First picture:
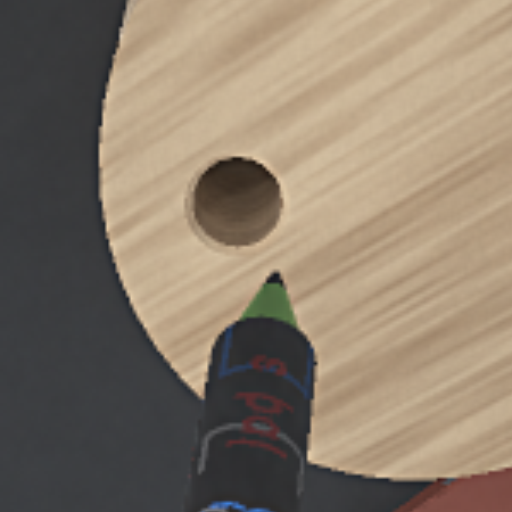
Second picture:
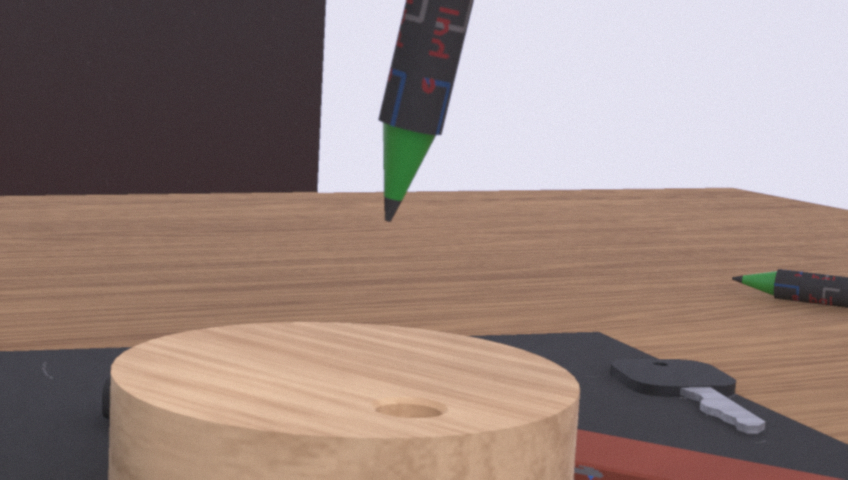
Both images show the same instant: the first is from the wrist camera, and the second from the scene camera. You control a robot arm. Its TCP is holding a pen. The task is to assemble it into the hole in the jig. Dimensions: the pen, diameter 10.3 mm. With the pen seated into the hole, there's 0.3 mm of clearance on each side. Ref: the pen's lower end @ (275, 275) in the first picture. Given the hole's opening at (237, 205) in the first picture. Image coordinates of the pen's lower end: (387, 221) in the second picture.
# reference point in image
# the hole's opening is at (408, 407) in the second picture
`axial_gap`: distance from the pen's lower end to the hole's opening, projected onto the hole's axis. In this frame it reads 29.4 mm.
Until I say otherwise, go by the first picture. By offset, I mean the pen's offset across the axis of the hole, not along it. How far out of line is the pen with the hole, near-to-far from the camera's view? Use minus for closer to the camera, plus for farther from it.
-4 mm

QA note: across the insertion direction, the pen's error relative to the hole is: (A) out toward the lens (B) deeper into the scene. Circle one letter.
A

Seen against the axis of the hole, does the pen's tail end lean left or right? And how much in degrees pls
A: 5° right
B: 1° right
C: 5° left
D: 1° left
C

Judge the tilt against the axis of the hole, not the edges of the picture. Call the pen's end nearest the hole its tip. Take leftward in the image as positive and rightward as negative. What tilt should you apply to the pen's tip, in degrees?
5°

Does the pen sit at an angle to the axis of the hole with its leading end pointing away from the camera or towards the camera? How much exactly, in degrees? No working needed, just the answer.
9° towards

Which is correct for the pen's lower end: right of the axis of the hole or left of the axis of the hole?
Right

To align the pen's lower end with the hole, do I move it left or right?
Left
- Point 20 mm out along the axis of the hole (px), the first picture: (236, 273)
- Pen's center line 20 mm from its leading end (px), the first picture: (259, 391)
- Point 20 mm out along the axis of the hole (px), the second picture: (415, 284)
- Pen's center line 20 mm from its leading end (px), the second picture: (416, 98)
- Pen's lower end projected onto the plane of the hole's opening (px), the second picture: (378, 401)
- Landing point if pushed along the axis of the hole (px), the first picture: (272, 174)
